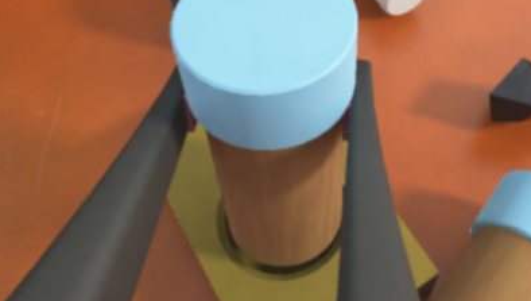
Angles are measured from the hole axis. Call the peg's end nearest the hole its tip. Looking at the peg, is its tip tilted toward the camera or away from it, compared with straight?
toward
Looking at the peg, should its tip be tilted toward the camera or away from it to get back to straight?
away
